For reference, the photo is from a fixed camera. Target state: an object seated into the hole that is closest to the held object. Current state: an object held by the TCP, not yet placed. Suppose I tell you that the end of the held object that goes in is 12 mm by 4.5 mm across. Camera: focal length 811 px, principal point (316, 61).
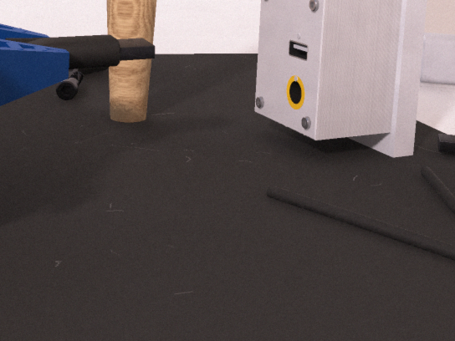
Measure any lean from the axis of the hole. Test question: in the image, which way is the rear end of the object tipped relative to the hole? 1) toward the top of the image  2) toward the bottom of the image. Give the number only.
2
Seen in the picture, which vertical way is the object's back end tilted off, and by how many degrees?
Down, 2°
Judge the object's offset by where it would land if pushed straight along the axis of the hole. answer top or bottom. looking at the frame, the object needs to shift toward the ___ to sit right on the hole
bottom
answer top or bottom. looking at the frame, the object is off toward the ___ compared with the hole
top
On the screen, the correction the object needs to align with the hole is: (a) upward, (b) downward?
(b) downward
